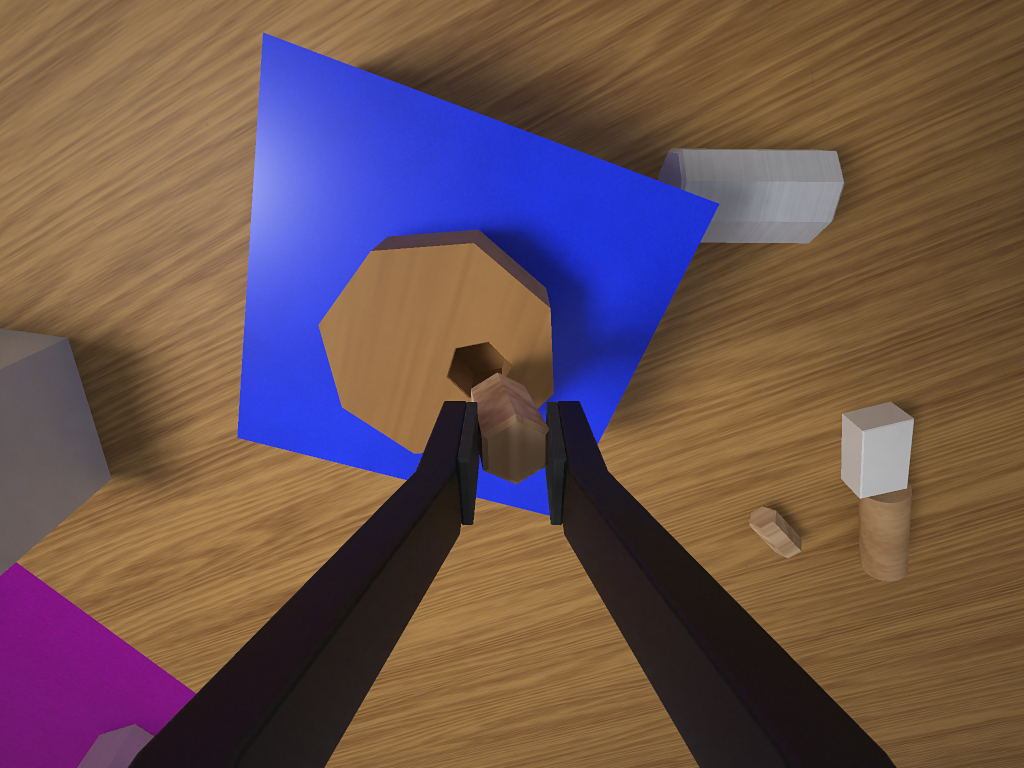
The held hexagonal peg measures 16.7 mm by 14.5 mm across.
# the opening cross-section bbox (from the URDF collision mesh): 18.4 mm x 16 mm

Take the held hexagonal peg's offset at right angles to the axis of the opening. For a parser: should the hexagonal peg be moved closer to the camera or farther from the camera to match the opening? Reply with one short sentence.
It should be moved closer to the camera.
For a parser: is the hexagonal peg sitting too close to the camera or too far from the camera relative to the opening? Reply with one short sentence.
It is too far from the camera.
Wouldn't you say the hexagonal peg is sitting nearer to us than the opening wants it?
No
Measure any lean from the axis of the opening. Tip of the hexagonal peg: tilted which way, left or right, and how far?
7.9° to the left
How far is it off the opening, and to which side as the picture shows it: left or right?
5.9 mm to the right
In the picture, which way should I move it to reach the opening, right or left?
left
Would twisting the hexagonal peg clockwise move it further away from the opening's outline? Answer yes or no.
No
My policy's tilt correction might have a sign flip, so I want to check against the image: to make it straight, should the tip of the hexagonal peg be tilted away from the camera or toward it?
The tip should be tilted toward the camera.
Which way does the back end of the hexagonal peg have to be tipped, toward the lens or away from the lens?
Away from the lens
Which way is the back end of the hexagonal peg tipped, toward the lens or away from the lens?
Toward the lens
